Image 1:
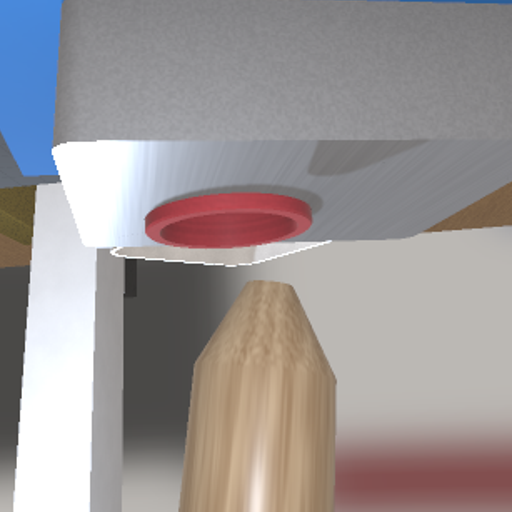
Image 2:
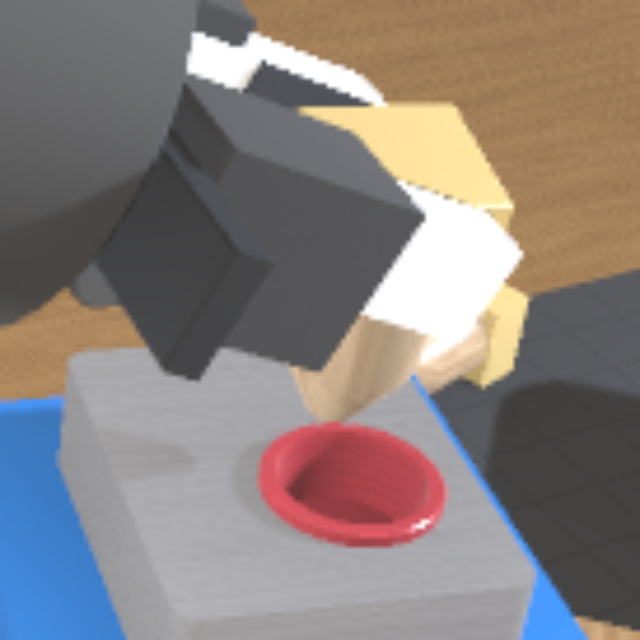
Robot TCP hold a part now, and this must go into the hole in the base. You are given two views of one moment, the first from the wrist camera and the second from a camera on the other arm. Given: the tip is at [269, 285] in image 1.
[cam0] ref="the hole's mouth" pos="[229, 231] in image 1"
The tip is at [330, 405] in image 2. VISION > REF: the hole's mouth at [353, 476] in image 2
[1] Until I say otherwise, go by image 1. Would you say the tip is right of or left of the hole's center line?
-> Right

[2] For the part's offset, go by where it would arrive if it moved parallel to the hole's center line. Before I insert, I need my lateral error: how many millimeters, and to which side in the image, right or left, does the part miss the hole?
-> 6.4 mm, right

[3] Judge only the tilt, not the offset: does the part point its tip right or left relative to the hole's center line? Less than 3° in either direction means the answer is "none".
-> Right

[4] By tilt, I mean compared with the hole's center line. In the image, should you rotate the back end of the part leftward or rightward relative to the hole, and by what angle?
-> Rightward, 9°

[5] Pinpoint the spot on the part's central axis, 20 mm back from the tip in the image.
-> [261, 416]

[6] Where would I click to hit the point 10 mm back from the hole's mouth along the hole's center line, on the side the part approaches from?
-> [232, 288]

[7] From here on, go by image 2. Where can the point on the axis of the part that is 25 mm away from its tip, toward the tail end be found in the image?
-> [364, 289]

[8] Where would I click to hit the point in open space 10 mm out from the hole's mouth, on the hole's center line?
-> [362, 426]

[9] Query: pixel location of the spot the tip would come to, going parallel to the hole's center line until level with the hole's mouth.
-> [321, 456]

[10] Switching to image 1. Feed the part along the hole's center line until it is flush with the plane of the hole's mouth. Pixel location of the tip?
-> [264, 225]

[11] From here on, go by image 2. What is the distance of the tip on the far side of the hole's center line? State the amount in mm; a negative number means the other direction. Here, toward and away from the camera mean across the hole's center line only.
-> +3.8

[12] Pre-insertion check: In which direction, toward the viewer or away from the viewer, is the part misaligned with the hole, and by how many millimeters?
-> Away from the viewer, 3.8 mm
